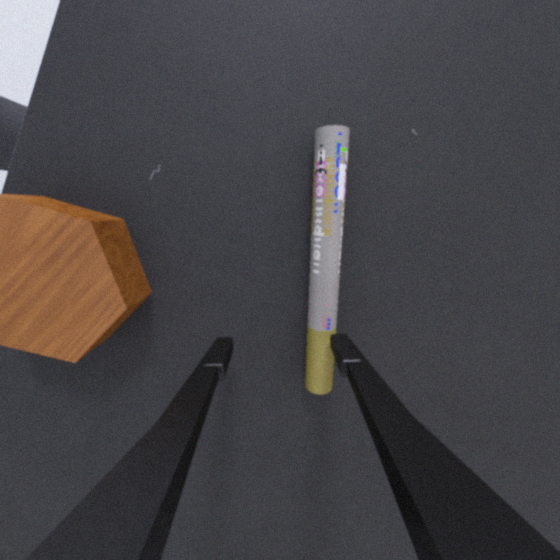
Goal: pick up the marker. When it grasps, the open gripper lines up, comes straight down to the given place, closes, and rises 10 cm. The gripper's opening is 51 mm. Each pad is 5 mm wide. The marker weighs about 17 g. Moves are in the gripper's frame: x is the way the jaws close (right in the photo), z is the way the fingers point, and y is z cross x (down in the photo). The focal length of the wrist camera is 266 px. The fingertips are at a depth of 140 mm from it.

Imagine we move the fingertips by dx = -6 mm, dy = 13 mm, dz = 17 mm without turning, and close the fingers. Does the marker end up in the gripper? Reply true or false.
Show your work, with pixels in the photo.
Open fingertips: (228, 349) and (313, 347)
Their height above the table: 4 mm
Way in: a finger hits the marker at (323, 351).
Answer: false

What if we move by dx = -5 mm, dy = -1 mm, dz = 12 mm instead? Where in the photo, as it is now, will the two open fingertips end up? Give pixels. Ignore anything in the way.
(227, 332) and (317, 330)

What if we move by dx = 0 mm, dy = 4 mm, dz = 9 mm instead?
(236, 342) and (326, 339)

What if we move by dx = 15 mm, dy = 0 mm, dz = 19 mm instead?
(263, 327) and (348, 324)
